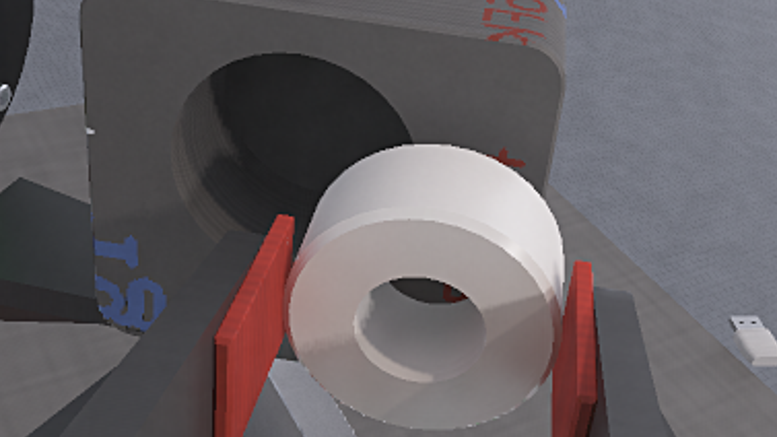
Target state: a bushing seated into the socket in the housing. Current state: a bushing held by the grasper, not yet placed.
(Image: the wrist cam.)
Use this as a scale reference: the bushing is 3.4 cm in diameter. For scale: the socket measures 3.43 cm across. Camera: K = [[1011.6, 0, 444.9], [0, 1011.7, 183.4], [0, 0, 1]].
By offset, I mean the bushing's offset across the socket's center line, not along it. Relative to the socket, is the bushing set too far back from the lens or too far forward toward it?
Too far back from the lens, 2.1 mm.

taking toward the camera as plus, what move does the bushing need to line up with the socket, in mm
+2.1 mm

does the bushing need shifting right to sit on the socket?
no

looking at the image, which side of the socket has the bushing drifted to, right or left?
right

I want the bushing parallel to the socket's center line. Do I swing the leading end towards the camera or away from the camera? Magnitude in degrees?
2.5 degrees away
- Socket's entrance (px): (294,172)
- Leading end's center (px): (435,256)
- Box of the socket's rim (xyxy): [171, 52, 419, 278]
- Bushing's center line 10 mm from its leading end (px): (425,301)
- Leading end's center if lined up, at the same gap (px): (285,189)
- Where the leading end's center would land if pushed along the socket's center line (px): (439,236)
